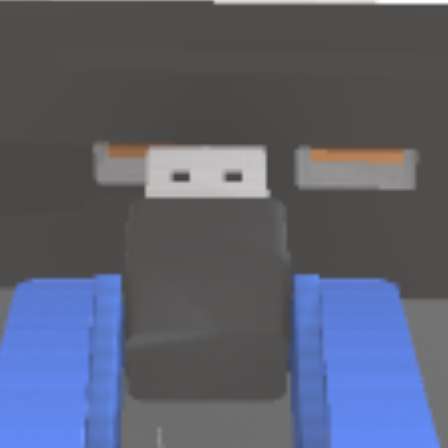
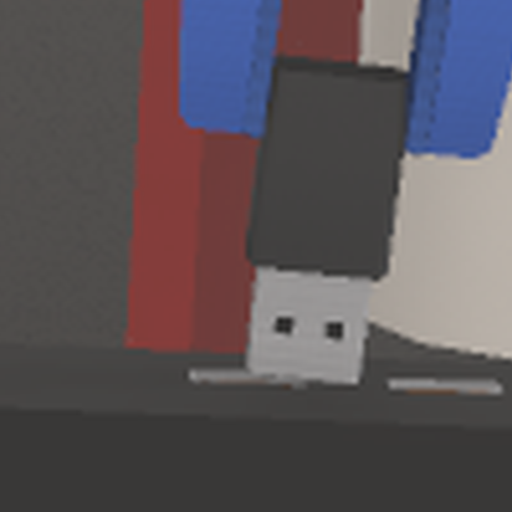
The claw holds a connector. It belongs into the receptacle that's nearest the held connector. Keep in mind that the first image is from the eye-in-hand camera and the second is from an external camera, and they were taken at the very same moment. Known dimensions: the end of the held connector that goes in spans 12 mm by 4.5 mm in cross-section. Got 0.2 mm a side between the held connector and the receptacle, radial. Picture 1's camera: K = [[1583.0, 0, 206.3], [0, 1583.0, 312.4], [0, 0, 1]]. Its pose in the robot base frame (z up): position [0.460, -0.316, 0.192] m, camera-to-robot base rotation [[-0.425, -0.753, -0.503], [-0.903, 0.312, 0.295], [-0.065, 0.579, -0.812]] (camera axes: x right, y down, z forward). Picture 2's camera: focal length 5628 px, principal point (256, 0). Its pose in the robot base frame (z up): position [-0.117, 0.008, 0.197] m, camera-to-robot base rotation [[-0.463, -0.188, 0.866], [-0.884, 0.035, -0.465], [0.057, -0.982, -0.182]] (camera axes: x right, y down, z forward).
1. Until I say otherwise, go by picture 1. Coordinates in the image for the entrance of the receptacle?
(153, 164)

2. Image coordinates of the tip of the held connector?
(206, 165)

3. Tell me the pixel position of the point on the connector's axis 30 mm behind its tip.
(206, 343)

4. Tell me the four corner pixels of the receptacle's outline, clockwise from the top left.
(93, 142), (212, 144), (212, 185), (95, 183)

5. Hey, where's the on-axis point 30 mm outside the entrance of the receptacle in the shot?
(122, 334)

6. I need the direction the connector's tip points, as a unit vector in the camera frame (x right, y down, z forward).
[0.00, -0.60, 0.80]

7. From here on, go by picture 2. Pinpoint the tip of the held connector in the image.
(301, 374)

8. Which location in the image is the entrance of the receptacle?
(248, 378)

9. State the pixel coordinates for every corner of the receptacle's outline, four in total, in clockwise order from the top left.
(188, 370), (304, 374), (307, 386), (191, 381)

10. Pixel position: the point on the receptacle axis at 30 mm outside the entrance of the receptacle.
(264, 100)

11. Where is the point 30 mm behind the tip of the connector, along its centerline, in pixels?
(336, 100)

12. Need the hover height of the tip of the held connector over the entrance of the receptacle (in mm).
1 mm

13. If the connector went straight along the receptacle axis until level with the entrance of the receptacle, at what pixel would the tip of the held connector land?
(300, 379)

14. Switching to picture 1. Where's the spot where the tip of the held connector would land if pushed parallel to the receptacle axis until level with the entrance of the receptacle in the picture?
(207, 162)

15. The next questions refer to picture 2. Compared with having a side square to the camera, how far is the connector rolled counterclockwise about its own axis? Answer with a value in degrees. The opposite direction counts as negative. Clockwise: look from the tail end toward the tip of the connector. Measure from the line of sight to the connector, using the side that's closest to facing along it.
4.7

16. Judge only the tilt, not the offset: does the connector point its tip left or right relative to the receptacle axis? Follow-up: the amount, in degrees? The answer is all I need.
left, 3.8°

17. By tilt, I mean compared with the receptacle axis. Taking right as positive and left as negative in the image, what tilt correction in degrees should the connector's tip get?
3.8°

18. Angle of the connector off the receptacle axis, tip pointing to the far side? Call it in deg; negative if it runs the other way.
1.2

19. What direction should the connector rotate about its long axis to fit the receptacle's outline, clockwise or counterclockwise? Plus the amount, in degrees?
counterclockwise, 1.0°

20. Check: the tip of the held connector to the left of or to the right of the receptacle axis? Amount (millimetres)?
right, 6 mm

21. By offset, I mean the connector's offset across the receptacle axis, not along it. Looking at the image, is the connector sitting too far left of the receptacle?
No
